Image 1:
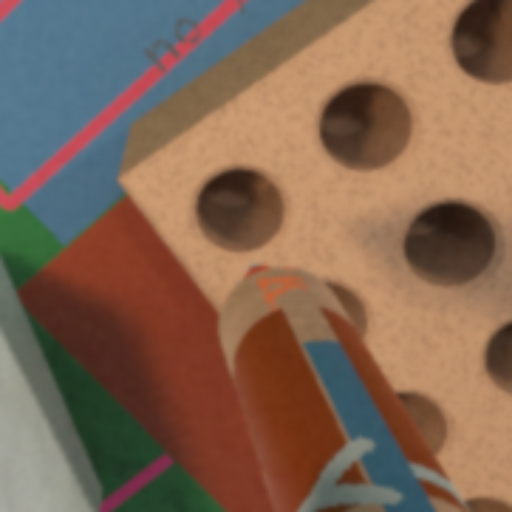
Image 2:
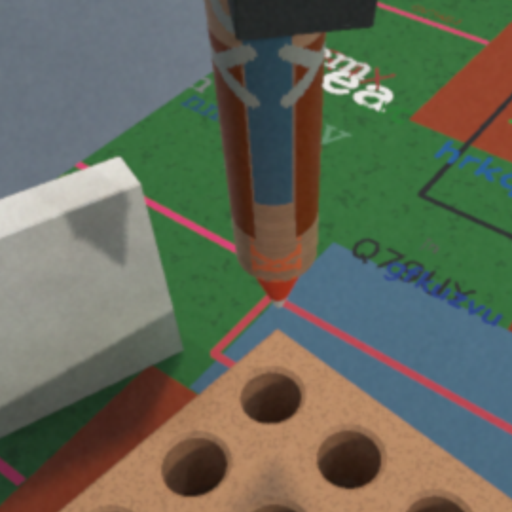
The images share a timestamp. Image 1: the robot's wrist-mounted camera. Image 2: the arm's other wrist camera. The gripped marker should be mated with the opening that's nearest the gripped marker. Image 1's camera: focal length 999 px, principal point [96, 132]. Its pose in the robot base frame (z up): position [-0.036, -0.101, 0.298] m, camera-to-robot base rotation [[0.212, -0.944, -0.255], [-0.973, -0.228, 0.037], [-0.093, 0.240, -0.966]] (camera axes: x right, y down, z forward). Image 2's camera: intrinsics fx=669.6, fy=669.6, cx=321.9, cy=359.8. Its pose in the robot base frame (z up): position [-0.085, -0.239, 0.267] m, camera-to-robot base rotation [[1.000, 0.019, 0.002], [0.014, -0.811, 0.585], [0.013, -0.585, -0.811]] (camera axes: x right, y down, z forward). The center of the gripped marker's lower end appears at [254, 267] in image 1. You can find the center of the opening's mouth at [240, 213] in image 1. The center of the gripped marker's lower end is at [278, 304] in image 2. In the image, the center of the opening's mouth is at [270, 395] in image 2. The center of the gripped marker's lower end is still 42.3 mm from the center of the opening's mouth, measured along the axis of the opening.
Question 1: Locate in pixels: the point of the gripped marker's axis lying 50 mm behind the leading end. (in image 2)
[272, 160]

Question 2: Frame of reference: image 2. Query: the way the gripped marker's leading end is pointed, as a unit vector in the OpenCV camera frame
[-0.03, 0.49, 0.87]

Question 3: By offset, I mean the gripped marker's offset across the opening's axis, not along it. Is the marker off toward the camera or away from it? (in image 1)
toward

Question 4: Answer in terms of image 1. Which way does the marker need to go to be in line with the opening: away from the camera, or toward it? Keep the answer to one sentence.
It needs to go away from the camera.

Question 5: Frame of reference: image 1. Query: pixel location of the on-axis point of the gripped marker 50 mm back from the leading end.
[323, 417]

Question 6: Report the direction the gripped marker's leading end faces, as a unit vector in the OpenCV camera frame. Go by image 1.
[-0.02, -0.24, 0.97]

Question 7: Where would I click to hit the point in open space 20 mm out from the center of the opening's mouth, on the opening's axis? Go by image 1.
[244, 245]

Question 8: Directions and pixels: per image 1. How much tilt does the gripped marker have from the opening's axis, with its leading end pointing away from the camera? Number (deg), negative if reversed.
-1

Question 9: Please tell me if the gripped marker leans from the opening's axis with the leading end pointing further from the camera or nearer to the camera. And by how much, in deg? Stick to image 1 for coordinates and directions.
nearer, 1°

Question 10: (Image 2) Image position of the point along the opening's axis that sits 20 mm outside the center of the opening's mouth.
[267, 357]

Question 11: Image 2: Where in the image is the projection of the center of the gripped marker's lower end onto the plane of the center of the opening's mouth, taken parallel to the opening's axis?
[284, 393]

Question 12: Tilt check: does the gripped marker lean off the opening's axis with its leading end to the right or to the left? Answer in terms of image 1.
left

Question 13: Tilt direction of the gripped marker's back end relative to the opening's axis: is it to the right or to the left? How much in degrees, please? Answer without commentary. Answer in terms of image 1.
right, 6°

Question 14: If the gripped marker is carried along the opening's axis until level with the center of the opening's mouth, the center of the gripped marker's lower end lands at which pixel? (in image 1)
[242, 194]
